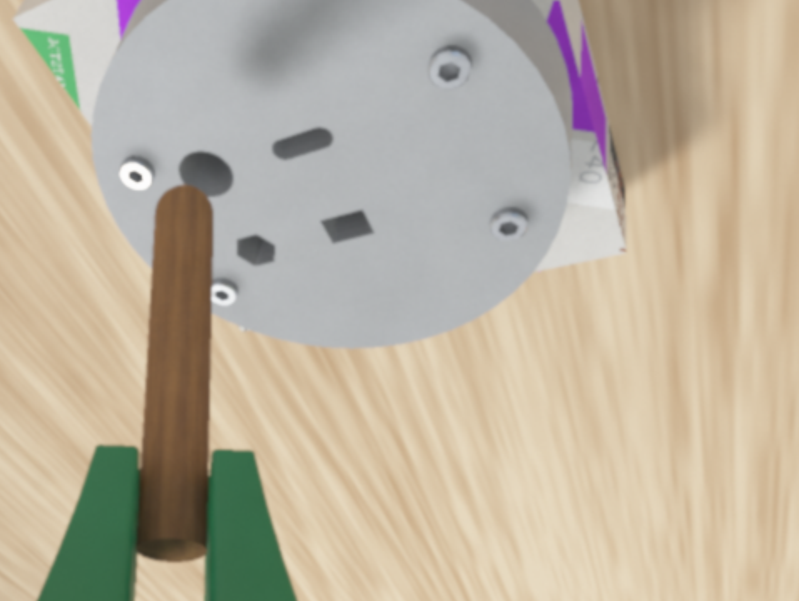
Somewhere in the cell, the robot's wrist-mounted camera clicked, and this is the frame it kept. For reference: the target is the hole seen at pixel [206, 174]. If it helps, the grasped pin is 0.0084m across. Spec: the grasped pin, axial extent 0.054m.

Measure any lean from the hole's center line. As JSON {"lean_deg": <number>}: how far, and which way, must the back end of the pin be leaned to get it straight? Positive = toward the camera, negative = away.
{"lean_deg": 3}
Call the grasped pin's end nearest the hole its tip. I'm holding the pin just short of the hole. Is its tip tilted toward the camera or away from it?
Toward the camera.
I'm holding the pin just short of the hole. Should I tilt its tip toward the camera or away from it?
Away from the camera.
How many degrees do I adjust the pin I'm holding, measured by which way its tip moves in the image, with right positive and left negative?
13°
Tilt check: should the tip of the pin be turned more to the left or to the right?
right
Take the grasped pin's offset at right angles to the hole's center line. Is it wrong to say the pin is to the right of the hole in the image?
Yes
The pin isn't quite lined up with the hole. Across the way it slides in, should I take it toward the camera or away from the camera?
away
